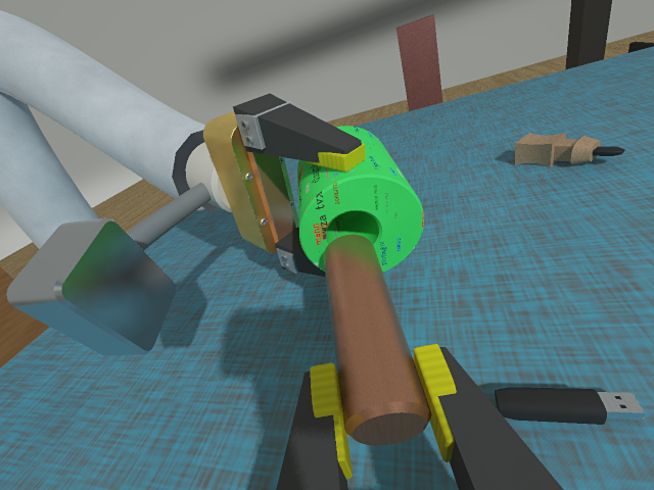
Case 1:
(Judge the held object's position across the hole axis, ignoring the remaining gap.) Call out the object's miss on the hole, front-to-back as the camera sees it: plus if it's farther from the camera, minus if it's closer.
+3.7 mm

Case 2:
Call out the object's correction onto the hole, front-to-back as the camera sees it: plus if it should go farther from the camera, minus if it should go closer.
-3.7 mm

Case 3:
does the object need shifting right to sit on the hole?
yes

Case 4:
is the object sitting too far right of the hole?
no
